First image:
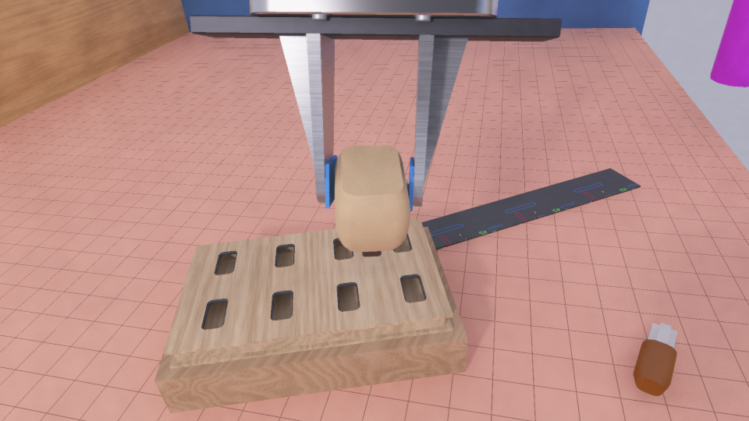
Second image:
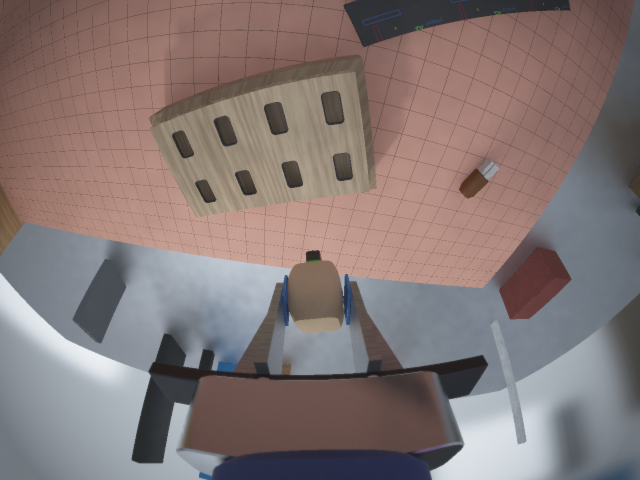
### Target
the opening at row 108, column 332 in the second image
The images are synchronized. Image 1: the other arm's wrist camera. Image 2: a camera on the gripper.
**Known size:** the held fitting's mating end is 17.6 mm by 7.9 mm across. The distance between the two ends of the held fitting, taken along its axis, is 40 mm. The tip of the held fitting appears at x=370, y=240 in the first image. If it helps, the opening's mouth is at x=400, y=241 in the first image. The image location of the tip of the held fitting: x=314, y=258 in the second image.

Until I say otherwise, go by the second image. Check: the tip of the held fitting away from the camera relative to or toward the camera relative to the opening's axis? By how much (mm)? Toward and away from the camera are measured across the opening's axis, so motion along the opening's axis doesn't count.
69 mm away
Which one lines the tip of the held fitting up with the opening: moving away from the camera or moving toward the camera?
toward
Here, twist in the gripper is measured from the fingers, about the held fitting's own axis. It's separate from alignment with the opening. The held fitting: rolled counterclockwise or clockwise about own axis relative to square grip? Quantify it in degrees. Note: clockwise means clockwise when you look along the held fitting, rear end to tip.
8.0° counterclockwise
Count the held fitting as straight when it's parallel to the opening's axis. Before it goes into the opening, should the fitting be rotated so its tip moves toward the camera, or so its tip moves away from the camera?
It should be rotated so its tip moves away from the camera.
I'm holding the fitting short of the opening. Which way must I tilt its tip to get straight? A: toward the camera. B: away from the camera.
B
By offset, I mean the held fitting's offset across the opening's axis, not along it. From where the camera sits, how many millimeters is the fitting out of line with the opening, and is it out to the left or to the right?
7 mm, to the left
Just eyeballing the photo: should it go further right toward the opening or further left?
It should go further right.
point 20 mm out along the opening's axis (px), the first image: x=399, y=213
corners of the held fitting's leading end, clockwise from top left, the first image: x=360, y=226, x=377, y=225, x=381, y=256, x=362, y=257
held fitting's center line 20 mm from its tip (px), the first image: x=370, y=207
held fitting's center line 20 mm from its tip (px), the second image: x=316, y=290
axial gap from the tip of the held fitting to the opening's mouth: 53 mm
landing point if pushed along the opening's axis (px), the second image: x=318, y=201
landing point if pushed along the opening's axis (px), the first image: x=378, y=329
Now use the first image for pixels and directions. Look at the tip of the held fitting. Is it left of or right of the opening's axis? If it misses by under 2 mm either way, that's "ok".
left
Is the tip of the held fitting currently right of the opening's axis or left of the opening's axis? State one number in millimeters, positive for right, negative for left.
-15
